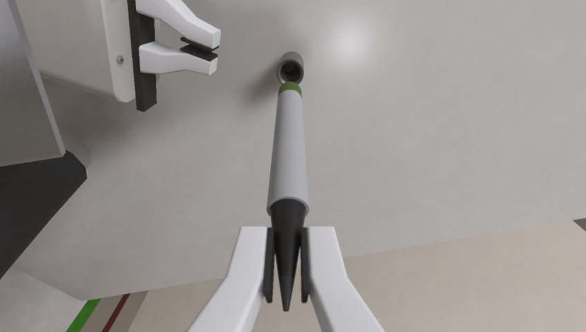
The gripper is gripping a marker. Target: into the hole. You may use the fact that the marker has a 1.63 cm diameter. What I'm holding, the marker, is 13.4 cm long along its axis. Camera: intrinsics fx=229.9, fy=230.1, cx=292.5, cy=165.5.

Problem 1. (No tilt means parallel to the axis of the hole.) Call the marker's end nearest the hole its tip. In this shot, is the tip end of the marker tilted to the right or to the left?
It's tilted to the left.
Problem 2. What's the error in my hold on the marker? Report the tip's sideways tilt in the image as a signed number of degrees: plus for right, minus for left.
-3°
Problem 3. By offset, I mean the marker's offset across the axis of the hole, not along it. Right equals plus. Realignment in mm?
-1.9 mm
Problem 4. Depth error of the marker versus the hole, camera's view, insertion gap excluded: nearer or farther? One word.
farther
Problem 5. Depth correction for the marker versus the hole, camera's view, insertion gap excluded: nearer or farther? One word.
nearer
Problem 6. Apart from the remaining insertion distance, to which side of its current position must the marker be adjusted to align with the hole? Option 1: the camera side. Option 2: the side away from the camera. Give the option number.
1
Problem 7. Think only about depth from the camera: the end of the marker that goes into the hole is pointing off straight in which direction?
Toward the camera
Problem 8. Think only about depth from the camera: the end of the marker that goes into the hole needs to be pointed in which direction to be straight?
Away from the camera
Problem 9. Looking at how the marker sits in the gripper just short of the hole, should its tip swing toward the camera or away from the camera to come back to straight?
Its tip should swing 5° away from the camera.
